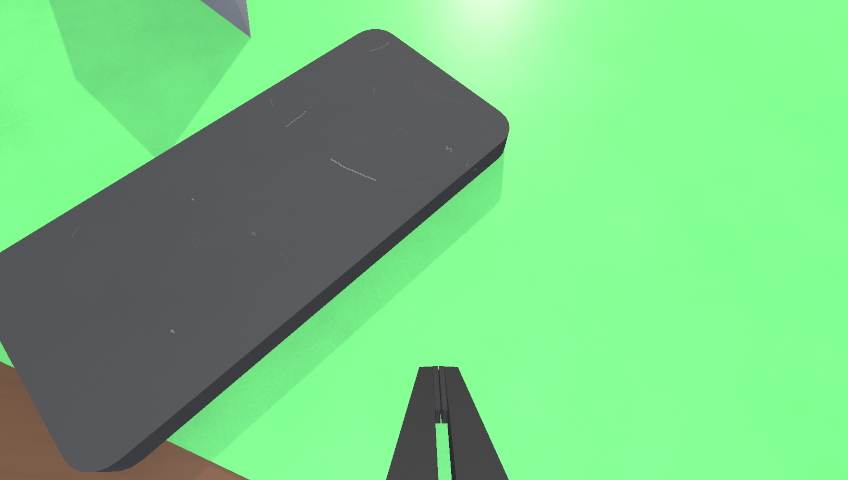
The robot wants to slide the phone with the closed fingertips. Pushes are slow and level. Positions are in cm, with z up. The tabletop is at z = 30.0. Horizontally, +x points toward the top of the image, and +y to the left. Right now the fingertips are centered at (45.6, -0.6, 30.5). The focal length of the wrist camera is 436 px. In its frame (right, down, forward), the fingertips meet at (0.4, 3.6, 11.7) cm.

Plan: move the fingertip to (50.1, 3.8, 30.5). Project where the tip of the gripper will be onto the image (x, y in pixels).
(296, 227)

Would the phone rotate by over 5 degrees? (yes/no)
no
